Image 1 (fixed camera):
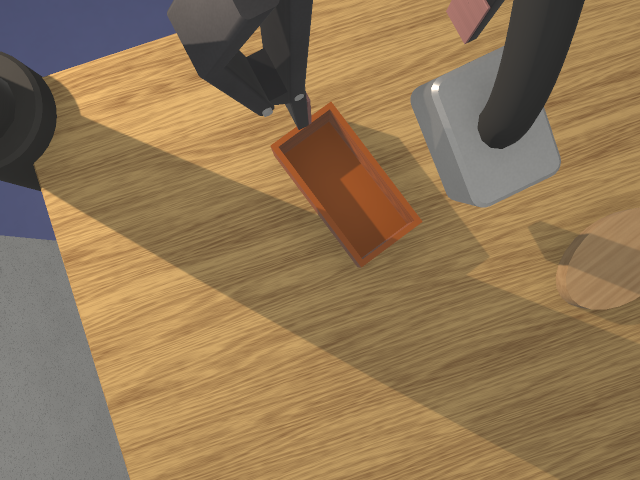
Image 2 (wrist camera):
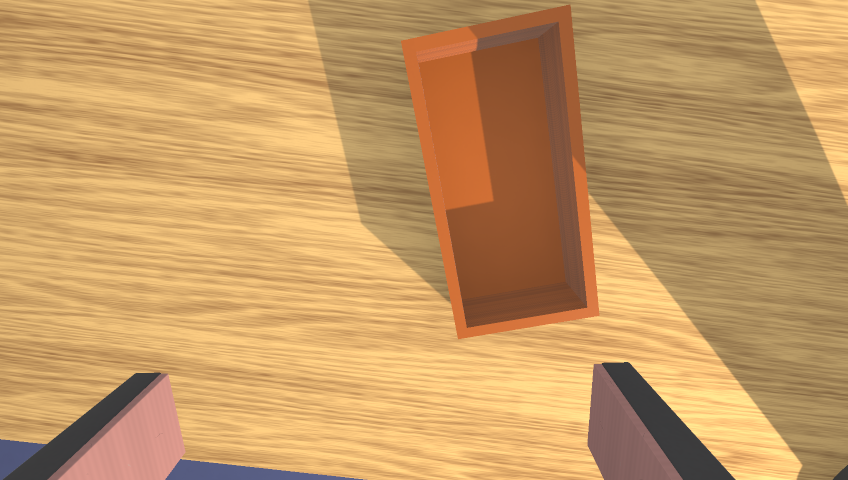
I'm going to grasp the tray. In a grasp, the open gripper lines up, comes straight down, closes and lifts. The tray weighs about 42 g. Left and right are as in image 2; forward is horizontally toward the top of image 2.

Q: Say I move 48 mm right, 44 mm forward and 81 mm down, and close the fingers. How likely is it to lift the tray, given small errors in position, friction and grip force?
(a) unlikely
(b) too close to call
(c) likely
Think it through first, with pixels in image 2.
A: Open fingertips: [400, 180] and [650, 172]
Their height above the table: 6 mm
Way in: clear.
The fingers overlap it by 23 mm from their tips.
Width at the pads: 53 mm
Once gripped, the pads press on it about 5° from head-on.
Weight: about 42 g
Center of mass: [499, 182], 1 mm horizontally from the middle of where it's gripped
The pads can hold that.
Answer: c

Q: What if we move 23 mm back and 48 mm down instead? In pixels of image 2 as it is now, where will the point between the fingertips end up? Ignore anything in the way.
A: [398, 377]

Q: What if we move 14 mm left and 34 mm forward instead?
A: [312, 272]

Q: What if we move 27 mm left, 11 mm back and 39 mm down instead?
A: [312, 358]

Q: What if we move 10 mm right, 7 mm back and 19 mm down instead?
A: [425, 387]

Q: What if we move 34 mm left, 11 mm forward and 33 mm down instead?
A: [281, 304]

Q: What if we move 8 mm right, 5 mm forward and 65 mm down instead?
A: [422, 286]
